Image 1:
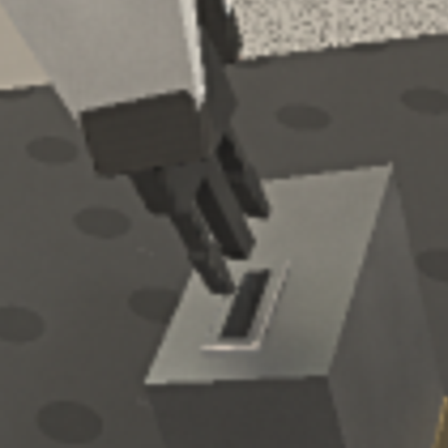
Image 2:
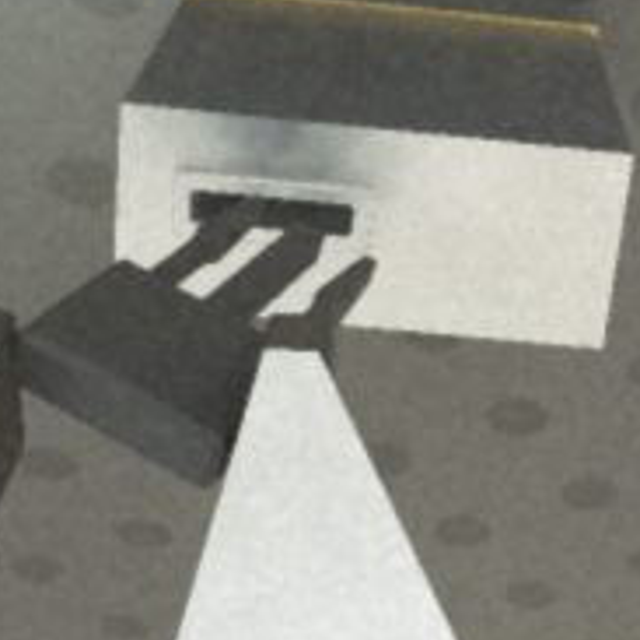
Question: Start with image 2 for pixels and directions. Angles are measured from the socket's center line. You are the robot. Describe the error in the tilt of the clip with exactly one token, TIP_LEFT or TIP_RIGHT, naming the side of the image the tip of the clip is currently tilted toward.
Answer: TIP_RIGHT

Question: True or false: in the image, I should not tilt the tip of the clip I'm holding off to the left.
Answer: False

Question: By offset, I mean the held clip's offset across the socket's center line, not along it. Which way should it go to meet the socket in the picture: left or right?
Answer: Left

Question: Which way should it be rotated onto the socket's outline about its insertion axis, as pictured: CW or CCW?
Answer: CCW

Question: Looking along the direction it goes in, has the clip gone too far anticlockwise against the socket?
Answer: No

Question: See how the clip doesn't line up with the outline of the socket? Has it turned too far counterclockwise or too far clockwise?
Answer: clockwise

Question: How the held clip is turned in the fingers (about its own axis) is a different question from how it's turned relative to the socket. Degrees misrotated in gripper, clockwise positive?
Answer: +19°
